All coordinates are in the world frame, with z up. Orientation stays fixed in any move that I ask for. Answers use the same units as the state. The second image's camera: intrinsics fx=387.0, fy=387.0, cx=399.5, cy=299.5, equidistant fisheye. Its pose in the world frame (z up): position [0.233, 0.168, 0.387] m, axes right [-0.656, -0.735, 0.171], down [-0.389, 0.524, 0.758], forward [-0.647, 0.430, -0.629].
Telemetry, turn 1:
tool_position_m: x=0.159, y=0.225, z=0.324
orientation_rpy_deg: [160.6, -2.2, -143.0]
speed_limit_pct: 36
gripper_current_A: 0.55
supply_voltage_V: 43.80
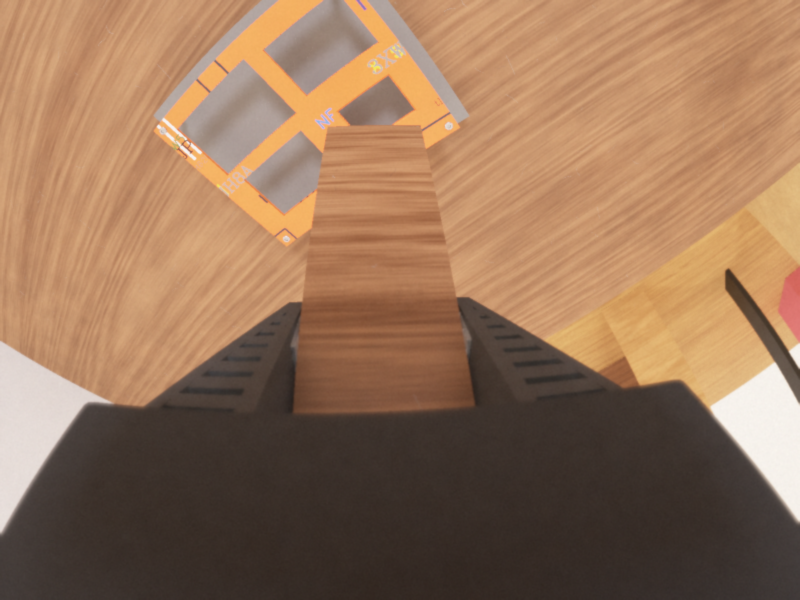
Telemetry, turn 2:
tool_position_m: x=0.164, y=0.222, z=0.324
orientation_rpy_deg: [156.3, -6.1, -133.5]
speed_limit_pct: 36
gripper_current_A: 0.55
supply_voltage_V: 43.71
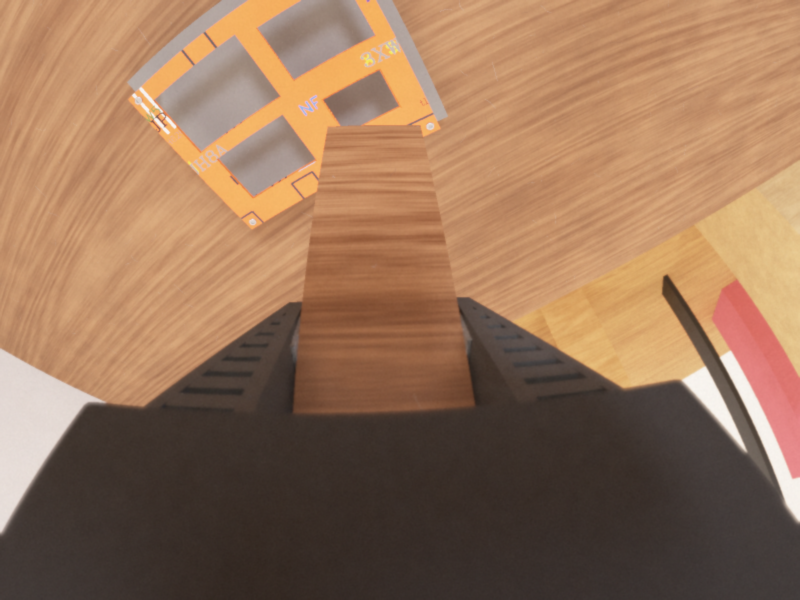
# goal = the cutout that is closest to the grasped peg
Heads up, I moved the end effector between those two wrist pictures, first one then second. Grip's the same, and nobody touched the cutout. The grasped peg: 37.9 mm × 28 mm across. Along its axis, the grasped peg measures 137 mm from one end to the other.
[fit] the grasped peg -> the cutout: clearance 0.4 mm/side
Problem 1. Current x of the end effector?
0.164 m
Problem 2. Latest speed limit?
36%
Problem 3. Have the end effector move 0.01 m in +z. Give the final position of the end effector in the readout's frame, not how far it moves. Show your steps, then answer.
Now at x=0.164, y=0.222, z=0.324
Move by x=0.000, y=0.000, z=0.010
x: 0.164 + 0.000 = 0.164
y: 0.222 + 0.000 = 0.222
z: 0.324 + 0.010 = 0.334
Answer: x=0.164, y=0.222, z=0.334
